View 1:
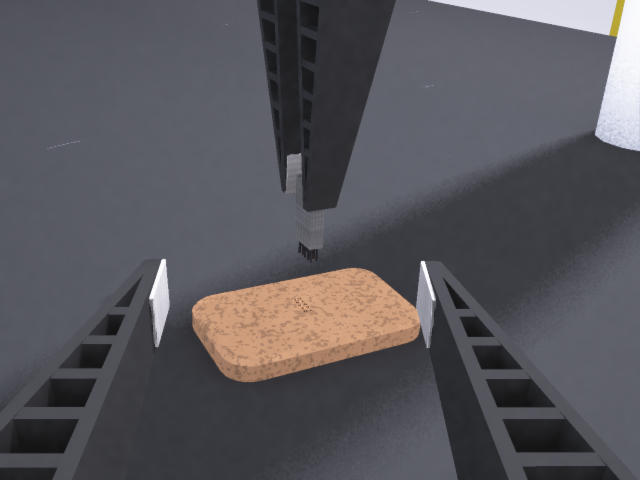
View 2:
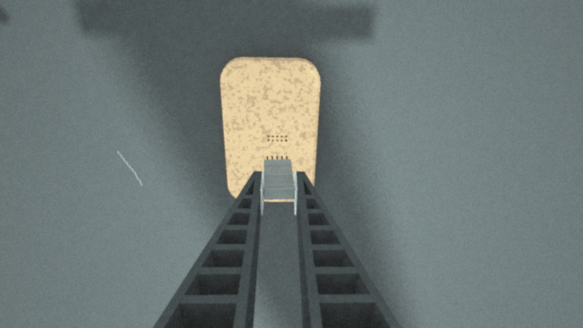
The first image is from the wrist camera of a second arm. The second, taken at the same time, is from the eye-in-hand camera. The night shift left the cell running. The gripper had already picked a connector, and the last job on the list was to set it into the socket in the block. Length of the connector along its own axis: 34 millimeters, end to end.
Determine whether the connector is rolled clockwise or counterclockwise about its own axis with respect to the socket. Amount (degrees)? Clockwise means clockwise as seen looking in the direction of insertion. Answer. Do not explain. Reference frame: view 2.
0.0°

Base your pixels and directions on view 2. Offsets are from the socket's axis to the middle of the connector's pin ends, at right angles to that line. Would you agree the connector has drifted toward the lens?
No

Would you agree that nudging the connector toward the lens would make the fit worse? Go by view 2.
No

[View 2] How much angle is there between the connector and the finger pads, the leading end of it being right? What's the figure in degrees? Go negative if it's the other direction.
-2.4

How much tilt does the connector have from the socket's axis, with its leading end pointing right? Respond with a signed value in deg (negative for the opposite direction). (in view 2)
-2.4

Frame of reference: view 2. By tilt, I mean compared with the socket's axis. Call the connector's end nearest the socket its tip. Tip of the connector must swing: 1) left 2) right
2
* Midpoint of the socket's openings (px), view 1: (302, 304)
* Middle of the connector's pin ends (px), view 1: (308, 256)
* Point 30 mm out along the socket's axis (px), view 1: (306, 241)
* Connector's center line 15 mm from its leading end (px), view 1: (309, 223)
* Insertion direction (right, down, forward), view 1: [-0.06, 0.90, 0.44]
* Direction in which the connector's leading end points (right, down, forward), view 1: [-0.04, 0.91, 0.41]
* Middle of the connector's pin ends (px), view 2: (277, 158)
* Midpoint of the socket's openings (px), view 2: (277, 138)
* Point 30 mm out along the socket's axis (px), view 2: (276, 163)
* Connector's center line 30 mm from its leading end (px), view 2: (279, 189)
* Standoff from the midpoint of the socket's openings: 22.7 mm
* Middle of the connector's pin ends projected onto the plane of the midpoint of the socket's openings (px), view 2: (277, 140)
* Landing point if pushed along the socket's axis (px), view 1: (305, 304)
